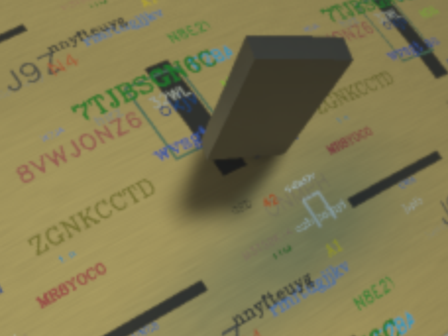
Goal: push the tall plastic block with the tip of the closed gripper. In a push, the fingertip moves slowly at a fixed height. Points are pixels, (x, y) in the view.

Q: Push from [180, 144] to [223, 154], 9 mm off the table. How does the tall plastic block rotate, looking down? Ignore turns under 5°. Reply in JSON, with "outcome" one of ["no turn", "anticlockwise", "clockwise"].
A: {"outcome": "anticlockwise"}
